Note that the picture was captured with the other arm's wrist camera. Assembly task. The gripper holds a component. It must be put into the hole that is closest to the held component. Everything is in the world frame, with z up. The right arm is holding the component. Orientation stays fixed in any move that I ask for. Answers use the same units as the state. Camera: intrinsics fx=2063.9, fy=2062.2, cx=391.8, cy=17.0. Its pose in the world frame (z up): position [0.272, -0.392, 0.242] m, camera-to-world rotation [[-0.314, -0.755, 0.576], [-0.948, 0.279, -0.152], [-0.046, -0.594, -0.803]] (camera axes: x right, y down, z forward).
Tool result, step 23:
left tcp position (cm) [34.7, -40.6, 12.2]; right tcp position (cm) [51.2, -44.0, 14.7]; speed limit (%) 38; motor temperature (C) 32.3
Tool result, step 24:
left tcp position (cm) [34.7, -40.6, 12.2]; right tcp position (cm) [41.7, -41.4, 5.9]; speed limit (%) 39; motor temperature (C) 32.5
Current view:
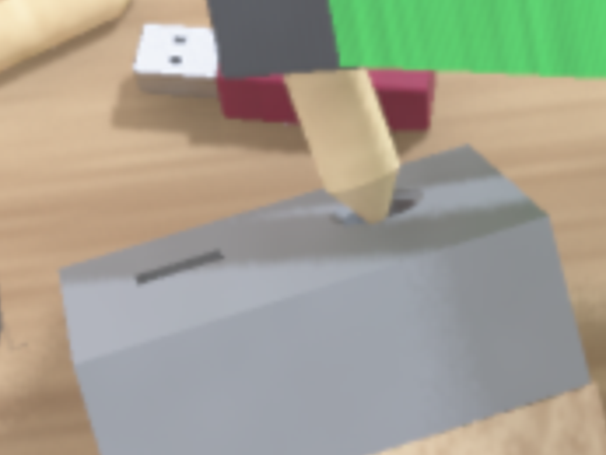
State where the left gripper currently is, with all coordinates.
[34.7, -40.6, 12.2]
